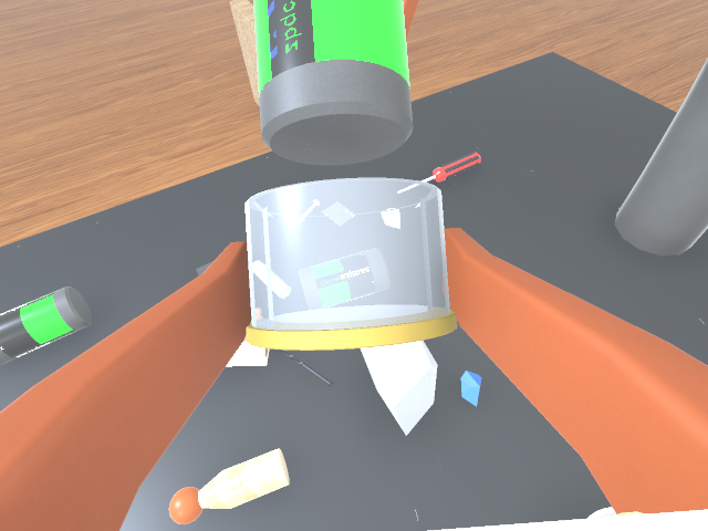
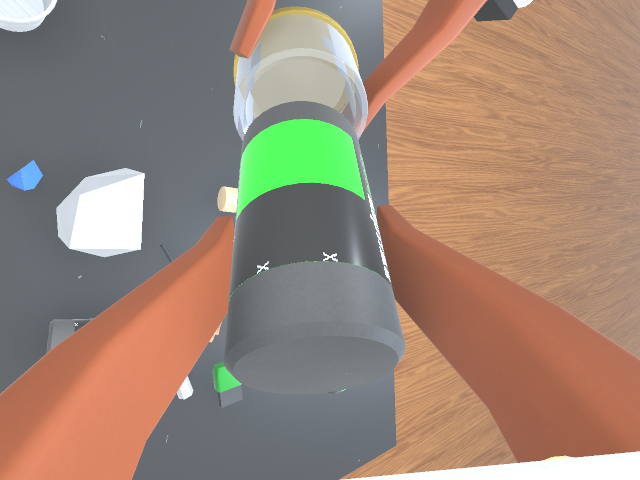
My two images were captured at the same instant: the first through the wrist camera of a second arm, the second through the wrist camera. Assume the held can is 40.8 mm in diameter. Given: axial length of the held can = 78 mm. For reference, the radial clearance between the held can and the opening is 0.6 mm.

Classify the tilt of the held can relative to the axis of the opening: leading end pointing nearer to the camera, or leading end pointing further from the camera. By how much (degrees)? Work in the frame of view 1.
2 degrees nearer

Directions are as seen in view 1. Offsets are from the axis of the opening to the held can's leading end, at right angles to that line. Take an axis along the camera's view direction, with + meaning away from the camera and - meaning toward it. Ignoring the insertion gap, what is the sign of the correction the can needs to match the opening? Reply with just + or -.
-

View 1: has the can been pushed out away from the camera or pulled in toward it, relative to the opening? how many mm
pushed out away from the camera, 3.0 mm
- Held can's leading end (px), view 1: (338, 143)
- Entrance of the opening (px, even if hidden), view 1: (343, 201)
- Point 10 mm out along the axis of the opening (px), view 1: (341, 163)
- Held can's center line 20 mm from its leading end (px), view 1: (333, 73)
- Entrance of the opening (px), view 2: (301, 118)
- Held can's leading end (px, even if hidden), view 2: (300, 150)
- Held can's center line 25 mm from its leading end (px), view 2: (304, 201)
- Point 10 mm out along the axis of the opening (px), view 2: (303, 133)
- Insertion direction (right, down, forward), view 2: [-0.10, -0.76, 0.64]
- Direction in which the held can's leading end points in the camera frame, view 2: [-0.08, -0.79, 0.61]
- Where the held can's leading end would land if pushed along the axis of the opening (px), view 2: (298, 124)
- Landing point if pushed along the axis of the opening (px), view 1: (342, 203)
